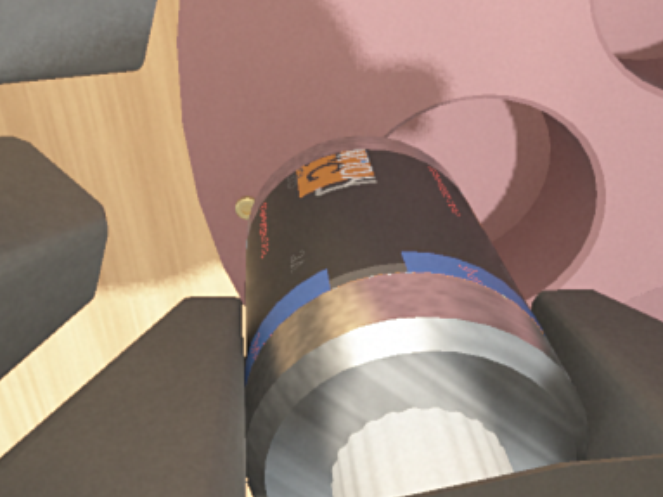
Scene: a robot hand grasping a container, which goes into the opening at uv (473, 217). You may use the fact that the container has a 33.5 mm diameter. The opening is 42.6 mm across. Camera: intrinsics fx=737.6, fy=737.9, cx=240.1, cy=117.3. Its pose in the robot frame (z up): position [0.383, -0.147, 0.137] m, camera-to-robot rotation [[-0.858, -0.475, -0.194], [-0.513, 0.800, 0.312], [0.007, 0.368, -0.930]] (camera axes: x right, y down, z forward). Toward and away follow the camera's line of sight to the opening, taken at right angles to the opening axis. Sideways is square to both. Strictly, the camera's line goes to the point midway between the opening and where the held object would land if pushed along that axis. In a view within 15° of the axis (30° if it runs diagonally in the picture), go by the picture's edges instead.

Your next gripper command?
Move the container 17.9 mm right and 13.6 mm farther from the camera. Then guide it straight in.

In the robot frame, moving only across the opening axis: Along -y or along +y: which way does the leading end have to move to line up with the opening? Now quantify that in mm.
-y, 7.6 mm

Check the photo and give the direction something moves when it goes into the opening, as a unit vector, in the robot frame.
[0.00, 0.00, -1.00]
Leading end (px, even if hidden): (355, 231)
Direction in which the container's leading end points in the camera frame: [0.01, -0.37, 0.93]
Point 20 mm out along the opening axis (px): (514, 286)
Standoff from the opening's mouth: 11.7 mm
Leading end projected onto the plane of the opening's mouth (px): (344, 195)
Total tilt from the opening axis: 1 degree
